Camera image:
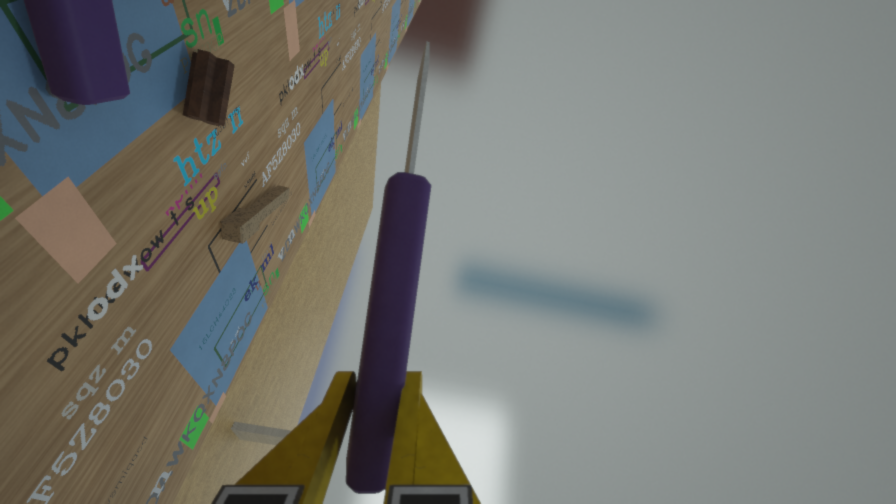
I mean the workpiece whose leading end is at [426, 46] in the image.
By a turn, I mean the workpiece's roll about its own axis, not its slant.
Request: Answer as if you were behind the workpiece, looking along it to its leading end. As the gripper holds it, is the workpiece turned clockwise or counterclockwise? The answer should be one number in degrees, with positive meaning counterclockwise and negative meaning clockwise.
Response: -15
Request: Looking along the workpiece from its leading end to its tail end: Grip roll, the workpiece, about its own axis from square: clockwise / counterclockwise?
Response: counterclockwise
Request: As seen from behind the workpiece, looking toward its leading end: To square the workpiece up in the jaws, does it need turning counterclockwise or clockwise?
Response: counterclockwise
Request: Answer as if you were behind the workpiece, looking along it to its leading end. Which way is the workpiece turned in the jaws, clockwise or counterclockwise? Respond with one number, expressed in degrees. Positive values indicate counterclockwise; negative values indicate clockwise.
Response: -15
